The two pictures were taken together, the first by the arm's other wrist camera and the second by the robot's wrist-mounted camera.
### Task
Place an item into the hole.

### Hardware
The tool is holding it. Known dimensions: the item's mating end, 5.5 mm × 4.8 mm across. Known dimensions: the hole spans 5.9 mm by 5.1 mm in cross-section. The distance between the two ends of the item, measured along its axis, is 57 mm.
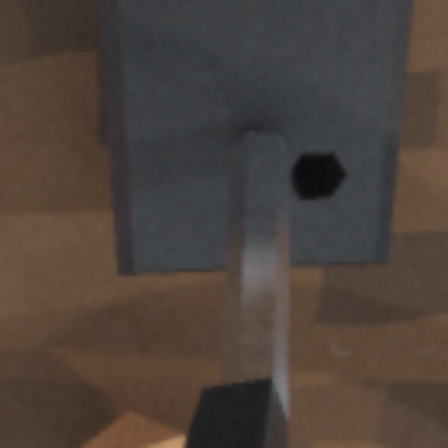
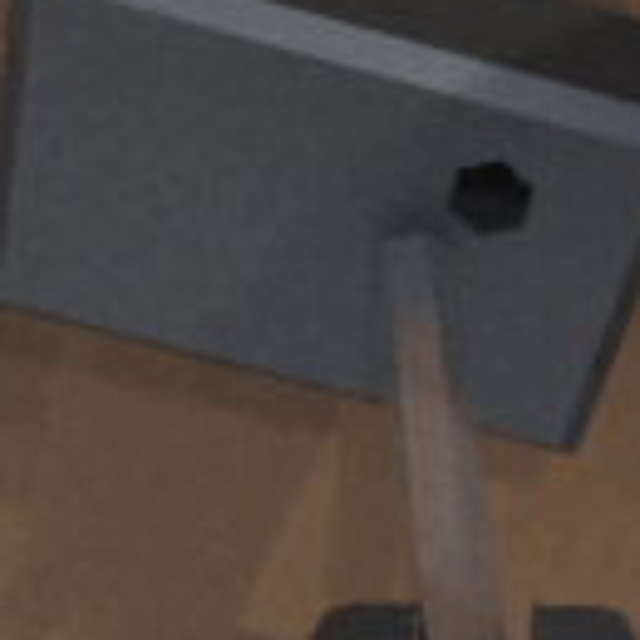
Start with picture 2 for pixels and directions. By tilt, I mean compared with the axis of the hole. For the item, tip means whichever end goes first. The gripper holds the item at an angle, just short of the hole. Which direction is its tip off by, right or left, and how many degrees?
Left, 11 degrees

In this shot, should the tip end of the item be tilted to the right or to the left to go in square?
It should be tilted to the right.

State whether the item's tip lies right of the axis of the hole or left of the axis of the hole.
left

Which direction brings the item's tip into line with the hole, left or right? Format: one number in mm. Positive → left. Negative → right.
-4.4

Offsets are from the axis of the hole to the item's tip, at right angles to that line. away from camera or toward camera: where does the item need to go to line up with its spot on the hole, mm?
toward camera, 4.8 mm

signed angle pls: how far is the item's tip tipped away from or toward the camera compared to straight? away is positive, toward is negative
-7°

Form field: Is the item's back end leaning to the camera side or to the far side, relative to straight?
The back end leans 7° to the far side.

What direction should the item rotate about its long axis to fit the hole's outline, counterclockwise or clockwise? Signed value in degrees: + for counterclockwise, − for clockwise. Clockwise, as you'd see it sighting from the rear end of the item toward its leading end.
4

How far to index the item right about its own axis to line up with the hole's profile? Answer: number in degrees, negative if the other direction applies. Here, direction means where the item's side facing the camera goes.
-4

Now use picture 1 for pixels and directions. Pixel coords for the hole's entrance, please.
(316, 176)

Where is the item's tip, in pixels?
(261, 149)

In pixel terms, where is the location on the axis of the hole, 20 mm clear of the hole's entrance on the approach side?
(342, 308)

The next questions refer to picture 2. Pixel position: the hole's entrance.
(490, 198)

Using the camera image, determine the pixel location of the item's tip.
(412, 259)

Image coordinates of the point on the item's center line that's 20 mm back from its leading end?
(438, 481)

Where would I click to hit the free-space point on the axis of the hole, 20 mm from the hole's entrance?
(467, 380)

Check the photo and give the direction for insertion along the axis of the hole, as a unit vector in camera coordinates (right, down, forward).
[0.10, -0.71, 0.69]

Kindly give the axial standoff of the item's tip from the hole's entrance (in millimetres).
0.9

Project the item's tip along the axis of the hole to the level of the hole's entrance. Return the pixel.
(414, 252)

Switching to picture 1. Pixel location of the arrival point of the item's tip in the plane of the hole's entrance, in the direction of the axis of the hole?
(260, 144)

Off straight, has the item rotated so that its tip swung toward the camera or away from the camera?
Toward the camera

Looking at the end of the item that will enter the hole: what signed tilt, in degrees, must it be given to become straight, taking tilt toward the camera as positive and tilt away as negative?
-10°
